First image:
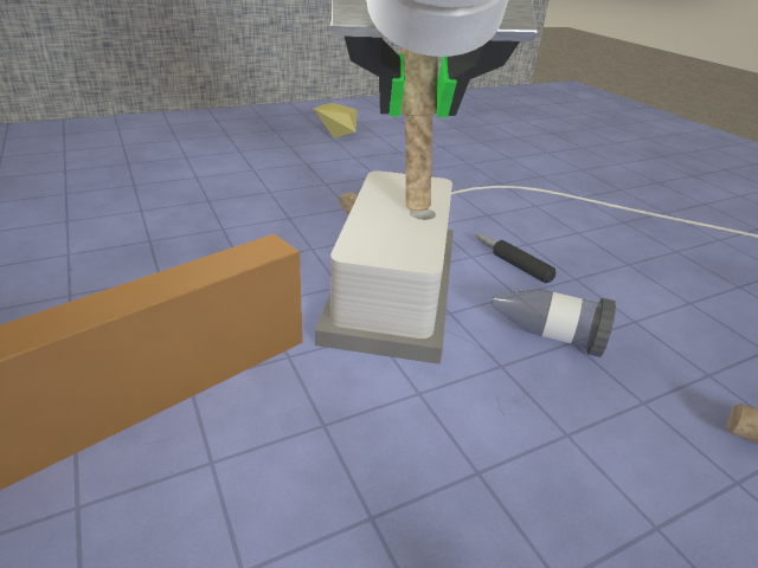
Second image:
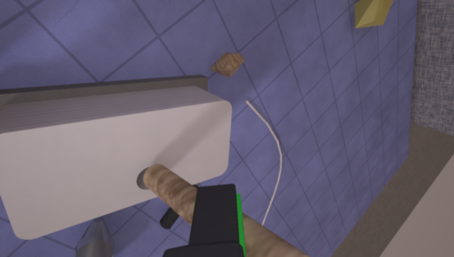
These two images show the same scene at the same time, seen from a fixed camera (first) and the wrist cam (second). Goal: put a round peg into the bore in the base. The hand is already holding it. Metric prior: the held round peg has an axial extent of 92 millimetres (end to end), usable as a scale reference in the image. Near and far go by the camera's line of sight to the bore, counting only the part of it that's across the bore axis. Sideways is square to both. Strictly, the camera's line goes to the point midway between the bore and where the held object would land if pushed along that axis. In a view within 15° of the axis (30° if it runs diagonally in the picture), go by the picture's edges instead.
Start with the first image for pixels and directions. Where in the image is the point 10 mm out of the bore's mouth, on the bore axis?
[424, 197]
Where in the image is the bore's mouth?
[422, 213]
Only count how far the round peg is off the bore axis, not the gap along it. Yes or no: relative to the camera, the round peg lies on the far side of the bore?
Yes
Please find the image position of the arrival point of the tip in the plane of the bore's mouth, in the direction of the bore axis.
[417, 211]
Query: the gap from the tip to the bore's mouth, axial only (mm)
2
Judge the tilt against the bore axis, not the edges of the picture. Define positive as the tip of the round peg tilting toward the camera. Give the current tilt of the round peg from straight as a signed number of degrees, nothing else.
7
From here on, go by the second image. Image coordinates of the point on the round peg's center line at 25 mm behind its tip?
[178, 193]
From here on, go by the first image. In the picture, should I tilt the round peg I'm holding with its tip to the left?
Yes
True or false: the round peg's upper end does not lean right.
true
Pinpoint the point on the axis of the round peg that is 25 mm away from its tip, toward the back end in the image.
[418, 163]
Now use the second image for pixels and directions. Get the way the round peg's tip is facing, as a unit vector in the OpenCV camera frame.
[-0.67, -0.24, 0.70]
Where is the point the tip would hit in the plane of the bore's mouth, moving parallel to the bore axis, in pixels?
[152, 173]
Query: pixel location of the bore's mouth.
[149, 178]
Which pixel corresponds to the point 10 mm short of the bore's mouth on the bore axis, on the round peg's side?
[156, 187]
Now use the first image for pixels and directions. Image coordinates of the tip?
[418, 207]
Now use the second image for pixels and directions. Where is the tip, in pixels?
[154, 175]
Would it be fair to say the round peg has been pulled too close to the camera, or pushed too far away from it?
pulled
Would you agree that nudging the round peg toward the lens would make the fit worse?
Yes
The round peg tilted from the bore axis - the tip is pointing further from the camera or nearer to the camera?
further
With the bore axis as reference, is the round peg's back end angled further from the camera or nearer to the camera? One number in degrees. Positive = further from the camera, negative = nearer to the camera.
-2
